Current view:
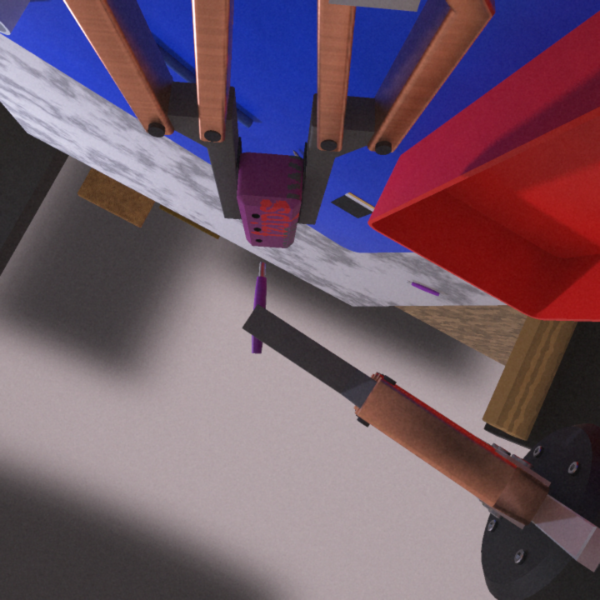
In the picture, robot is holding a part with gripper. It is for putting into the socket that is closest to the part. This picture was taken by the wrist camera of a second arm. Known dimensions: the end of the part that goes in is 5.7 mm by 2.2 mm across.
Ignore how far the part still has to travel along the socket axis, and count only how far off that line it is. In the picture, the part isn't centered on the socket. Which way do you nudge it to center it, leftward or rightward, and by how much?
Leftward, 2 mm
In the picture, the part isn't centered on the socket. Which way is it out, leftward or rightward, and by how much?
Rightward, 2 mm
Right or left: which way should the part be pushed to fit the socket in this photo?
It should be pushed to the left.
